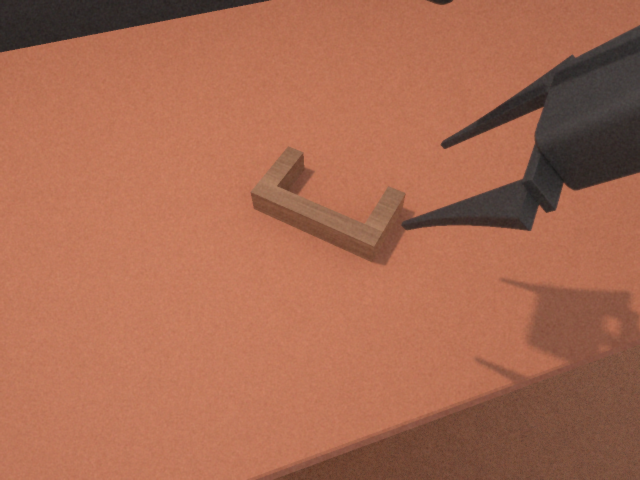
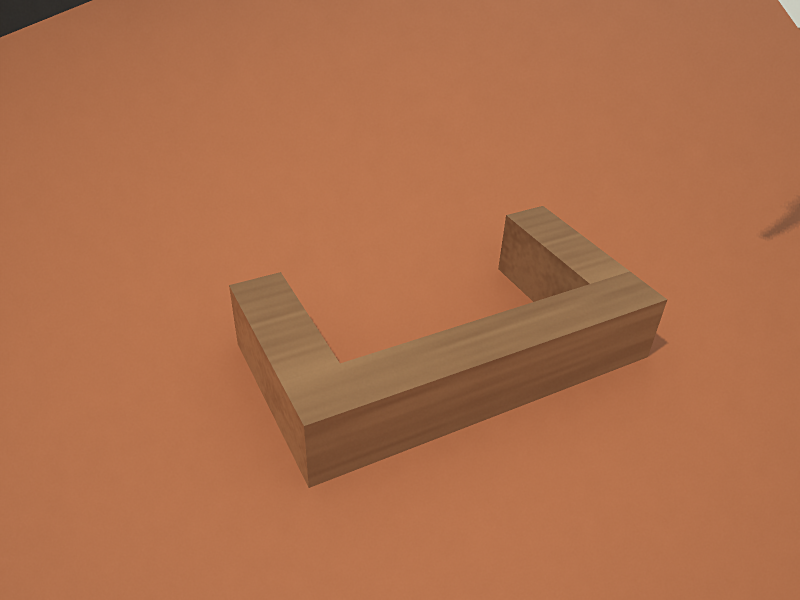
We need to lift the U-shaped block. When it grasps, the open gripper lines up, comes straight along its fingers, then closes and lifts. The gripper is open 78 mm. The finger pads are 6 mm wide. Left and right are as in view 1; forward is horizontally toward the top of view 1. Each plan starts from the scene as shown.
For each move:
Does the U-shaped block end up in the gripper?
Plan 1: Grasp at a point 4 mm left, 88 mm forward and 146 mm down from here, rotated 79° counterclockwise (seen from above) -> Yes.
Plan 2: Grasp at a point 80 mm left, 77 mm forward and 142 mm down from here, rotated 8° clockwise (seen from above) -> Yes.
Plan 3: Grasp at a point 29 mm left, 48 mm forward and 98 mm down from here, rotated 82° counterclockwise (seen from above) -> No.
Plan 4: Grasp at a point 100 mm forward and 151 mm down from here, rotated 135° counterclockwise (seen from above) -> No.
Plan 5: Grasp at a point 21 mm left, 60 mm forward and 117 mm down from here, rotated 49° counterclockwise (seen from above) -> No.
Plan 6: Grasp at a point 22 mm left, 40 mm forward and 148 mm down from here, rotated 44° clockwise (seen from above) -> No.
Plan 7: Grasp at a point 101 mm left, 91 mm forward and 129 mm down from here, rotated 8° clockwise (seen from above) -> Yes.
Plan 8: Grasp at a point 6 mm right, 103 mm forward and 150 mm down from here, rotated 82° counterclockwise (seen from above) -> No.
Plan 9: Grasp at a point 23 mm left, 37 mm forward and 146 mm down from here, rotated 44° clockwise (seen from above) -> No.
